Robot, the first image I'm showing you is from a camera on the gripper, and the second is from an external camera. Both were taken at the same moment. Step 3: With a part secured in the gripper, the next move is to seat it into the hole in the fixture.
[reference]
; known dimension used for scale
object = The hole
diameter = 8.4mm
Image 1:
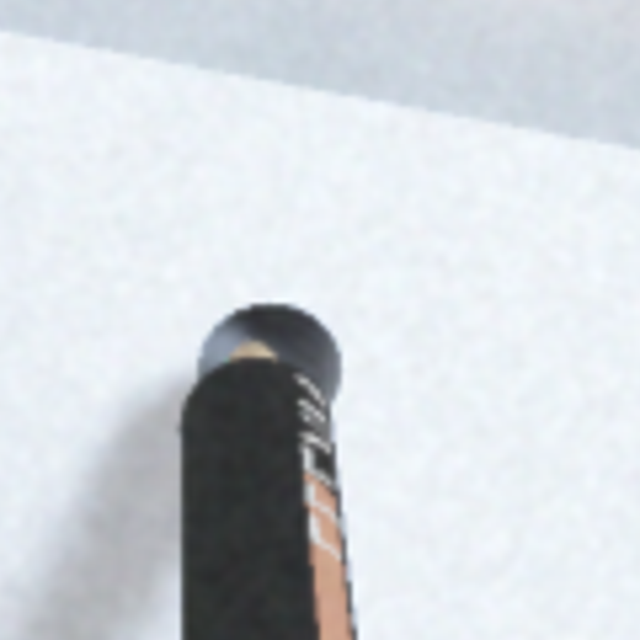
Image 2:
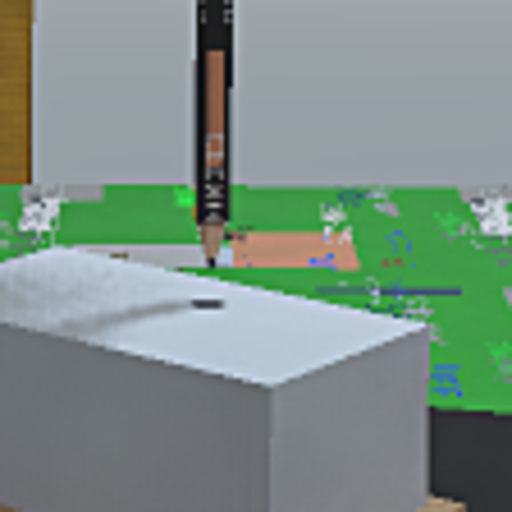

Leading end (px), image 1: [250, 342]
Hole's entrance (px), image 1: [269, 370]
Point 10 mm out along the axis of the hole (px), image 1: [275, 444]
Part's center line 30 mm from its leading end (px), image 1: [266, 599]
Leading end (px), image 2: [211, 270]
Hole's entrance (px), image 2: [206, 304]
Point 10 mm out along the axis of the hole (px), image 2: [207, 258]
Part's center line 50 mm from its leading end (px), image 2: [214, 40]
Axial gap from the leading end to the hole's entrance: 6.3 mm
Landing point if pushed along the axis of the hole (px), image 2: [210, 298]
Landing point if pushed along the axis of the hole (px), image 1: [248, 299]
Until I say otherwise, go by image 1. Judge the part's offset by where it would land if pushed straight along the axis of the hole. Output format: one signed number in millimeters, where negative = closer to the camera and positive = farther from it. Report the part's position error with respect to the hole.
-4.5
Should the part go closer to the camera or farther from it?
Farther
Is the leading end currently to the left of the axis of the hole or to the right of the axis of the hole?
Left
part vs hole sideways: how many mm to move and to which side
1.0 mm, right
